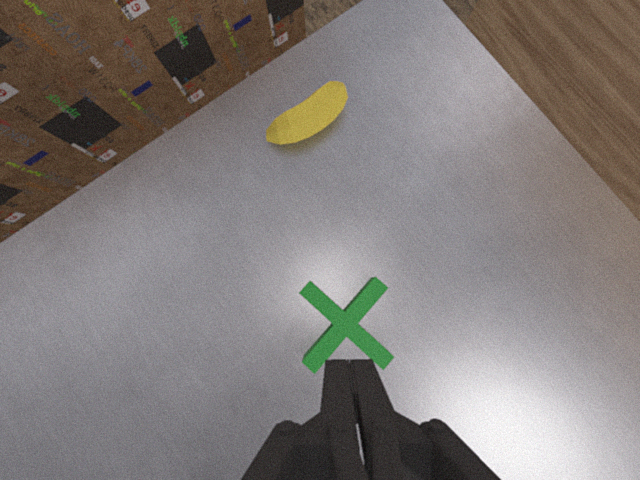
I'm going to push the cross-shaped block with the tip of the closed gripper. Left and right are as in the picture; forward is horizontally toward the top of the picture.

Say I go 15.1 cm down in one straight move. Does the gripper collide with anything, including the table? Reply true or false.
true
